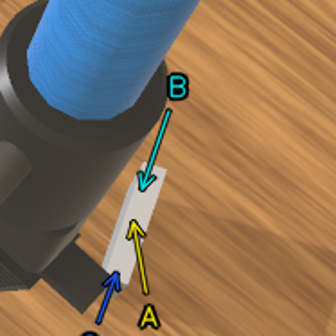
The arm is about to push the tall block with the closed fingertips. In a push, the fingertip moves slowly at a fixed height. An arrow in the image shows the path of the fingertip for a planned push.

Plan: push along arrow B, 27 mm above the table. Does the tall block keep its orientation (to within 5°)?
Yes.
